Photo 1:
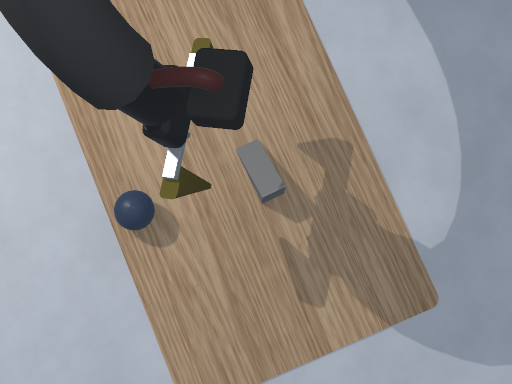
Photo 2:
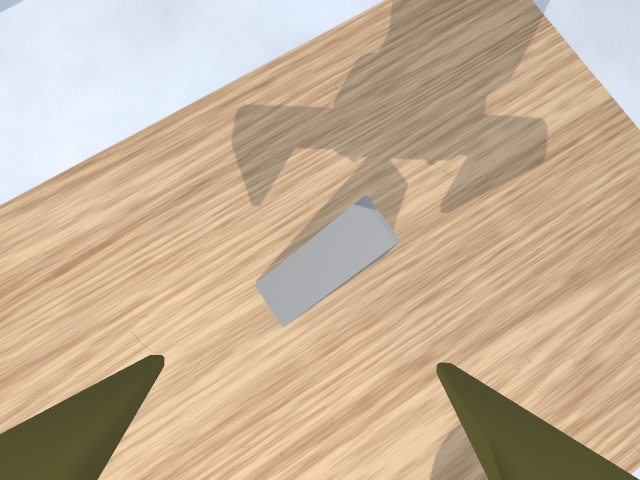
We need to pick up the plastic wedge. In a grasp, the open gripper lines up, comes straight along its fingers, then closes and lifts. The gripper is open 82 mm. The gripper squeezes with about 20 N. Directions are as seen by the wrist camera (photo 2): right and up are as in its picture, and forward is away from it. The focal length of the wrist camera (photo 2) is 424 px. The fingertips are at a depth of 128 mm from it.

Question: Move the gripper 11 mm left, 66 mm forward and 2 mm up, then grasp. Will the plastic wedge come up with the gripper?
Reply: No

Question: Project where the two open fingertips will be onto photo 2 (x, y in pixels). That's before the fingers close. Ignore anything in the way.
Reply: [193, 314] and [372, 319]
